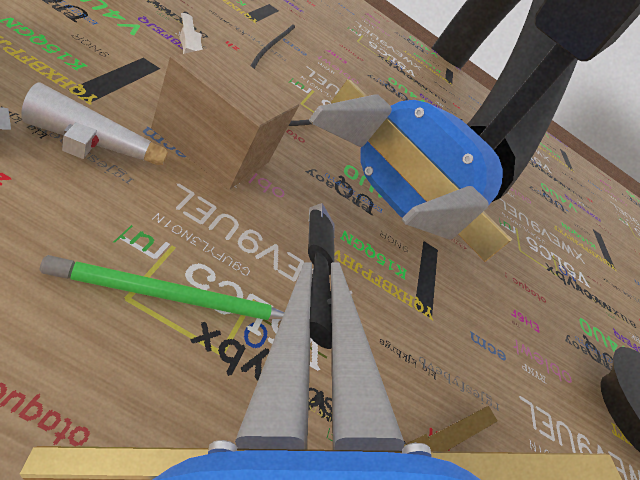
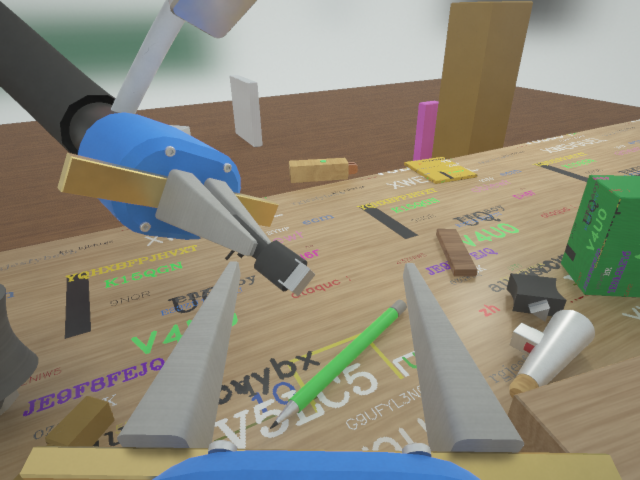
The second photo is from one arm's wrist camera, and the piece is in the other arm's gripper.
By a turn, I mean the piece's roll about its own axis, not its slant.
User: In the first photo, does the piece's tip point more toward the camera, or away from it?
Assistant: away

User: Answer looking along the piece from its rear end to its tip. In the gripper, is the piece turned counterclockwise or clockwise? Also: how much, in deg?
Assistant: 25° counterclockwise

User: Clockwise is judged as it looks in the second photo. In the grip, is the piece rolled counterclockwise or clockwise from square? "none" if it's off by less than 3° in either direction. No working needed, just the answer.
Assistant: clockwise

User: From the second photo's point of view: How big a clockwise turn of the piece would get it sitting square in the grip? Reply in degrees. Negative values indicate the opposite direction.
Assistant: -25

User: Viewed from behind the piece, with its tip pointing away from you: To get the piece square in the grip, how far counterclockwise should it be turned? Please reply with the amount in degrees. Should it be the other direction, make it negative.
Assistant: -25
